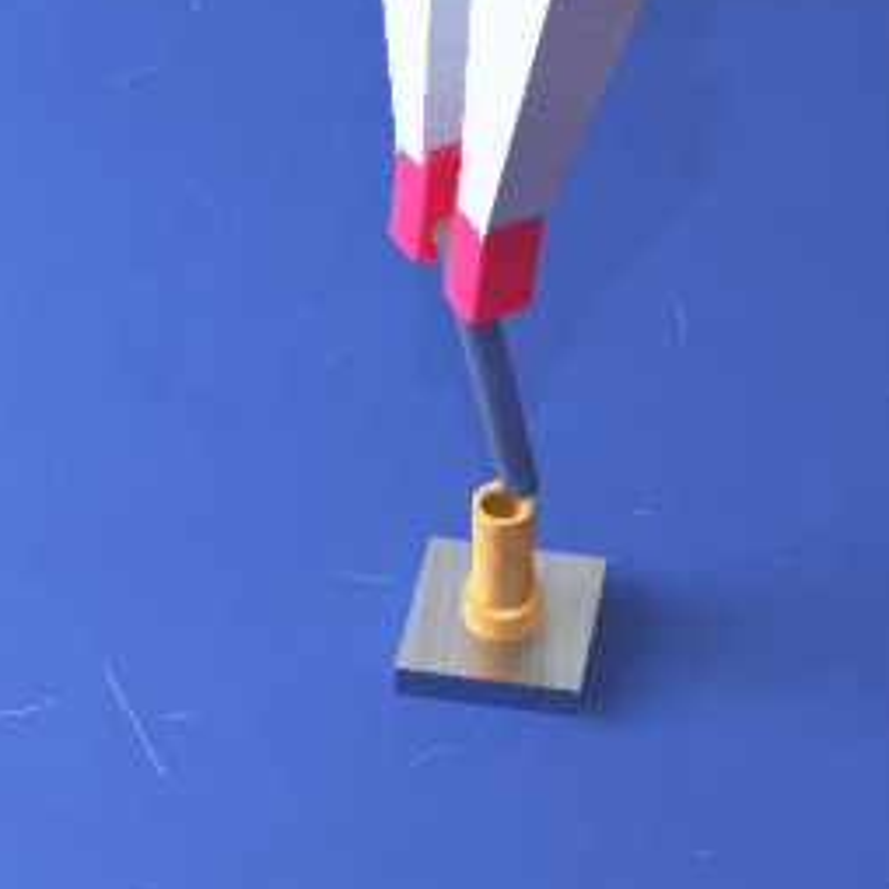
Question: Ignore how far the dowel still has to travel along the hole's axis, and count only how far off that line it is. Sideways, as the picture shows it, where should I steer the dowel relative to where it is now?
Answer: Further left
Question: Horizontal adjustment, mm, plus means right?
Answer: -3.4 mm
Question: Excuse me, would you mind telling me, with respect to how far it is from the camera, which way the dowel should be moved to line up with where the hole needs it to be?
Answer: Nearer the camera
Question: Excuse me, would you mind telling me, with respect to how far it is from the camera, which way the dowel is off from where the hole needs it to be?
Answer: Too far from the camera
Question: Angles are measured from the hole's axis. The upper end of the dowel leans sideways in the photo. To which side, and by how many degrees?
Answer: Left, 10°
